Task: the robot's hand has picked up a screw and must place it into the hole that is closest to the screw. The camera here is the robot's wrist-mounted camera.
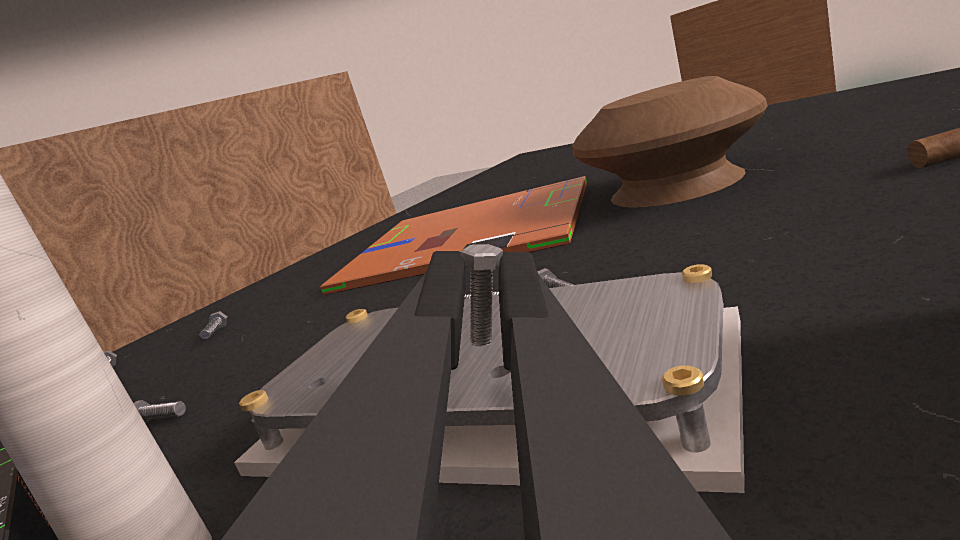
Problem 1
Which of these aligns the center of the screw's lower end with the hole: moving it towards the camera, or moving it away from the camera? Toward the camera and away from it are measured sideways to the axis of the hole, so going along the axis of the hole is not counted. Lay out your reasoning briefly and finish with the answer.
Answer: Leading end at (480, 342), hole at (500, 371)
Gap along the axis ≈ 6.7 mm
Pushed straight in, it lands at (489, 368)
Its miss has a component of 6.4 px away from the camera
Scale that way ≈ 2.04 px/mm
Offset = 6.4 / 2.04 = 3.1 mm
So: Towards
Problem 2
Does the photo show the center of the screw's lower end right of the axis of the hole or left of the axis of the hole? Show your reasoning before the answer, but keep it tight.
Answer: Leading end at (480, 342), hole at (500, 371)
Gap along the axis ≈ 6.7 mm
Pushed straight in, it lands at (489, 368)
Its miss has a component of 9.5 px left
Scale that way ≈ 4.5 px/mm
Offset = 9.5 / 4.5 = 2.1 mm
So: Left
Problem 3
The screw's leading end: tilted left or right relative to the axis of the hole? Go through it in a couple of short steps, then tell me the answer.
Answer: Leading end at (480, 342)
20 mm back along its center line: (481, 255)
If it were straight, that would be at (453, 259)
The difference has a component of 27.7 px right
At about 4.73 px/mm, that's 27.7 / 4.73 = 5.9 mm
Its tail end leans asin(5.9 / 20) = 17° that way, so its leading end points left
So: Left
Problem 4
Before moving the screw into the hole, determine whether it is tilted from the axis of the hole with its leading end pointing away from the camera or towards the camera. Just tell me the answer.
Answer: Away
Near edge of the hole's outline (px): (502, 376)
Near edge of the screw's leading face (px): (482, 347)
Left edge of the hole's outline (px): (489, 375)
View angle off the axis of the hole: 63°
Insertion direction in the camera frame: [0.28, 0.91, 0.29]
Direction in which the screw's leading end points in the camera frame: [-0.01, 0.95, 0.31]
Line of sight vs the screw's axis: 65°
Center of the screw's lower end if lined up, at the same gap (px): (491, 344)
